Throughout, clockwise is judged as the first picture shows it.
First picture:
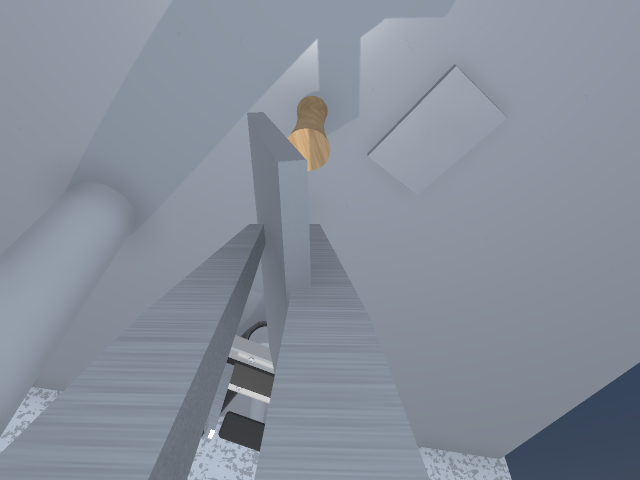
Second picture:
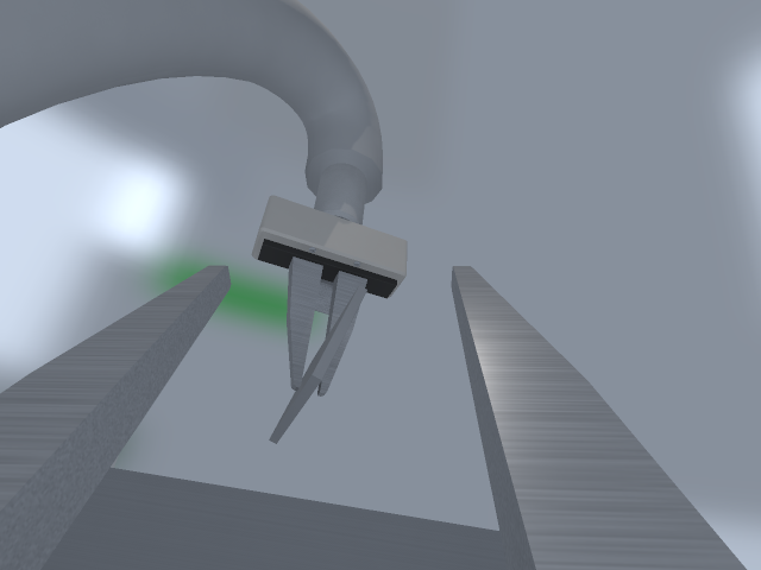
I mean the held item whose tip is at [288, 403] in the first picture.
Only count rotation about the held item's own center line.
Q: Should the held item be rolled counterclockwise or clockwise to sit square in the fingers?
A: clockwise
